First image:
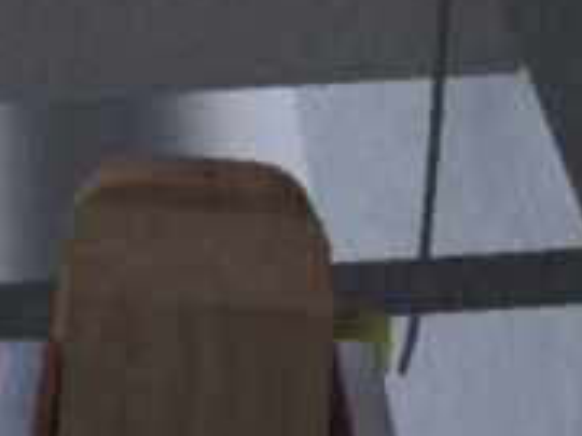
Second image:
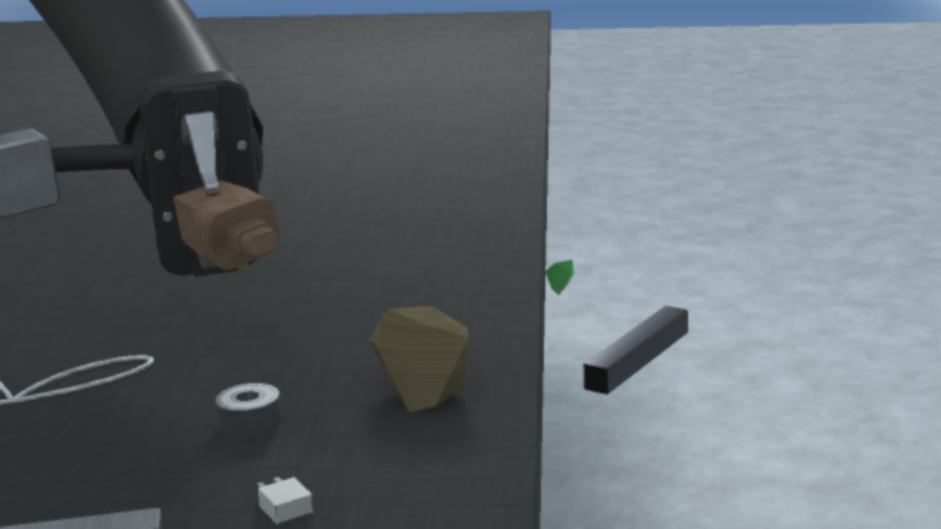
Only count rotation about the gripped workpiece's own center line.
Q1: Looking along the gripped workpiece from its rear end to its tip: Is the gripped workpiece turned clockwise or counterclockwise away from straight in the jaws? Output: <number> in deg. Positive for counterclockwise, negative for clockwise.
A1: -5
